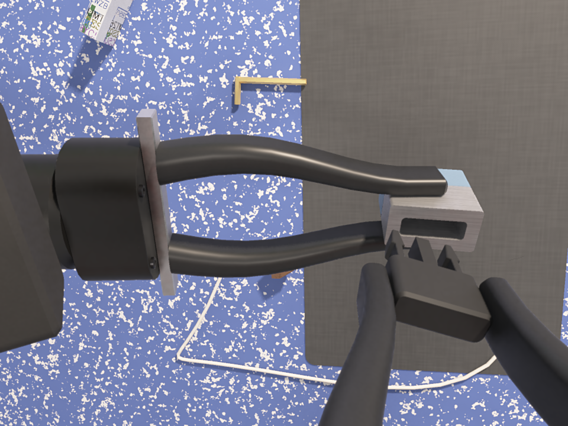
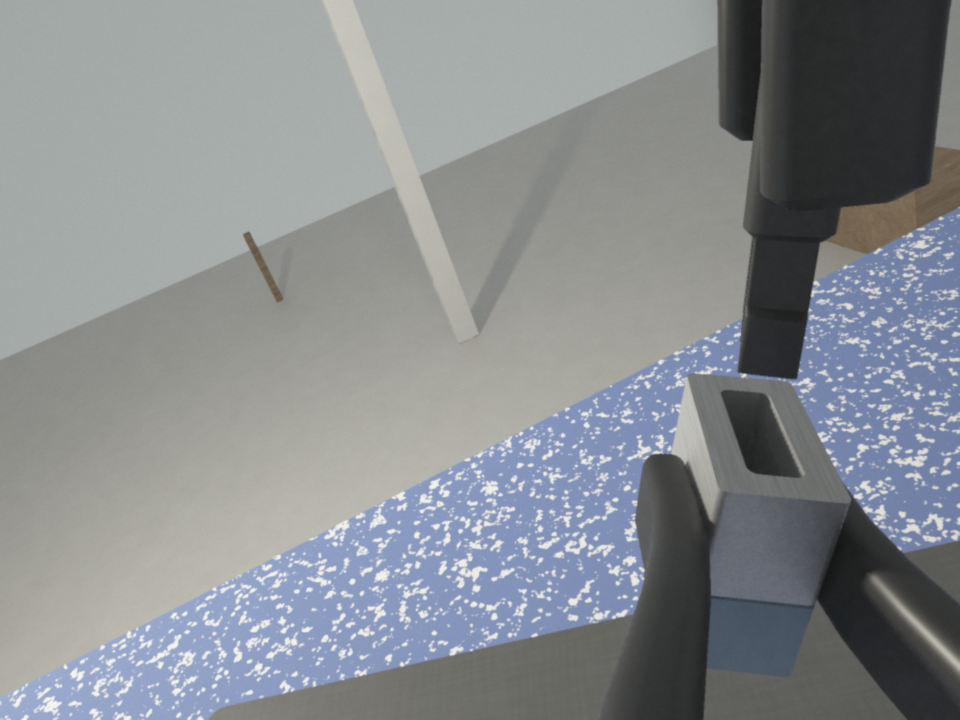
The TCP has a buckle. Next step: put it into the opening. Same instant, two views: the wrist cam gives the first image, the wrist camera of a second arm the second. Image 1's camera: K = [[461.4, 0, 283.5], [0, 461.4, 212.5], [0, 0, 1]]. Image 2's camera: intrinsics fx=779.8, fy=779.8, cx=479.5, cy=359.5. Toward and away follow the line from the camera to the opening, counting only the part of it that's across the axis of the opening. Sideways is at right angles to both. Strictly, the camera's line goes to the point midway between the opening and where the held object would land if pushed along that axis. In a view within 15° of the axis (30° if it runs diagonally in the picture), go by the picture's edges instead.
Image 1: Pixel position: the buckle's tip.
(418, 246)

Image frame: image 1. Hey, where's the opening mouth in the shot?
(432, 229)

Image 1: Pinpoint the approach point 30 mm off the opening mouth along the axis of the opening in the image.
(447, 275)

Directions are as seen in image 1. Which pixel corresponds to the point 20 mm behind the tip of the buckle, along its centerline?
(427, 277)

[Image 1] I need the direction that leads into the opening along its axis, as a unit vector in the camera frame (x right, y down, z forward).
[0.11, -0.51, 0.85]

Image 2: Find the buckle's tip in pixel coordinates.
(767, 340)

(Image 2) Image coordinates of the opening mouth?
(759, 430)

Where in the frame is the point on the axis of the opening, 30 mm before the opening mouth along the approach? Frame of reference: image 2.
(802, 262)

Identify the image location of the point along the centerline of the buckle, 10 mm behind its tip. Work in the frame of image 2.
(777, 275)

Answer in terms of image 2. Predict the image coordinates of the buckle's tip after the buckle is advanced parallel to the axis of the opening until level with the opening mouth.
(737, 460)

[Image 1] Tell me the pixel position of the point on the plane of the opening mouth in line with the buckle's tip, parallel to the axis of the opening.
(410, 215)

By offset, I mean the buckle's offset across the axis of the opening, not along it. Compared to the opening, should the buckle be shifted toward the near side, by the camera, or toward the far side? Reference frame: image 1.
Toward the far side, 8.7 mm.

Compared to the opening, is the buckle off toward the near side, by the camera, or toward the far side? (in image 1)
Toward the near side, 8.7 mm.

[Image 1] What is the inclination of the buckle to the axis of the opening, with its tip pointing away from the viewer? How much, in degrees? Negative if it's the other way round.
5.0

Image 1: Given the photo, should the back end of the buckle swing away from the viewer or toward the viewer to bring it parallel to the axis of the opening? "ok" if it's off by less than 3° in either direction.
away

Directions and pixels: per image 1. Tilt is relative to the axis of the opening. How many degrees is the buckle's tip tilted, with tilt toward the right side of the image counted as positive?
-1.8°

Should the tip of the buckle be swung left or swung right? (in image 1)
It should be swung right.

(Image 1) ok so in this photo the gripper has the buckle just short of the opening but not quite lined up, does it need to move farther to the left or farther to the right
farther to the right

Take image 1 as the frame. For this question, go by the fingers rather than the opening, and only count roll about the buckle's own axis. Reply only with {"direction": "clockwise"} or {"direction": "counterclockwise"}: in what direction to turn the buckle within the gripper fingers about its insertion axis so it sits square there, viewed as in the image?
{"direction": "counterclockwise"}

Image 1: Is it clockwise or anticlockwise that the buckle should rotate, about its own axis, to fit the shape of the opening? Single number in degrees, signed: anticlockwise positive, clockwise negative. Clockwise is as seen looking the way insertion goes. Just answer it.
13.0

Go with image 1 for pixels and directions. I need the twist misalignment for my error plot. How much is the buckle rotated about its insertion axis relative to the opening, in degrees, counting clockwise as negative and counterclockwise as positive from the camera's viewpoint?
-13.0°

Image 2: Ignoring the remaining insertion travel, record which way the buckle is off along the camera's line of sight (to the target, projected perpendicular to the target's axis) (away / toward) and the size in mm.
Toward, 11.0 mm

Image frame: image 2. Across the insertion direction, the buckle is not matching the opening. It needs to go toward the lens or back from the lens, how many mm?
Back from the lens, 11.0 mm.

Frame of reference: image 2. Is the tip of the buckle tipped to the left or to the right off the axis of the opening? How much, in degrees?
4.9° right
